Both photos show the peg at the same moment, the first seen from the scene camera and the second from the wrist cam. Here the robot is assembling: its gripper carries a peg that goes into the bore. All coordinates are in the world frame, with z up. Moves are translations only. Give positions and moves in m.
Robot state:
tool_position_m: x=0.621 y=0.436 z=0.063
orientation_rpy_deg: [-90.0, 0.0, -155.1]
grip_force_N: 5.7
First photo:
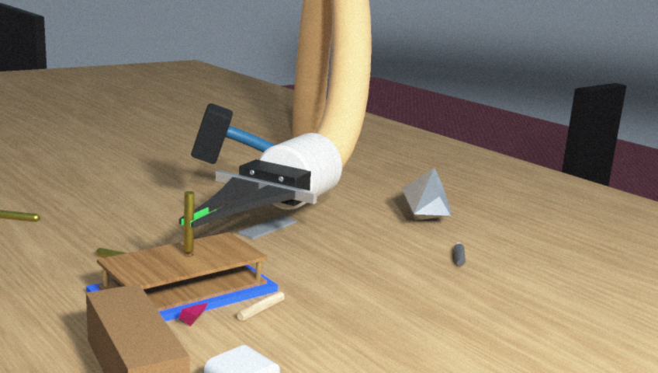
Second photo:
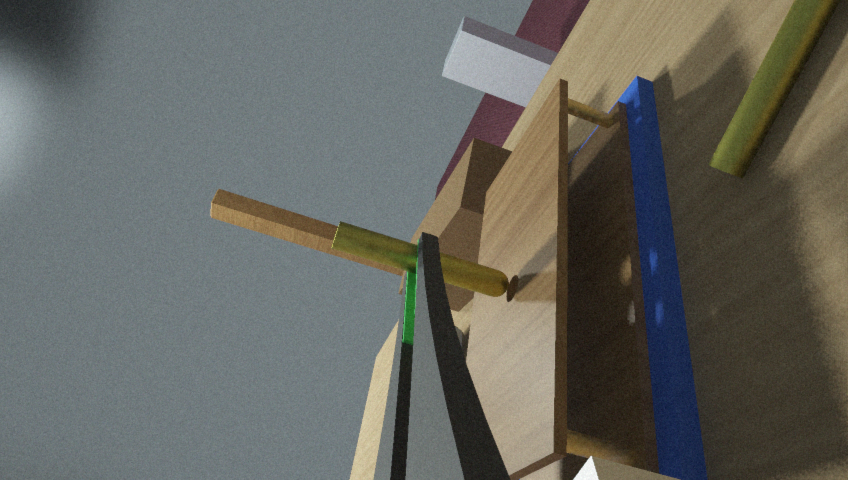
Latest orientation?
[-90.0, 0.0, -155.1]
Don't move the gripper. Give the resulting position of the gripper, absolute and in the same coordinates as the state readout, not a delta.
x=0.621 y=0.436 z=0.063
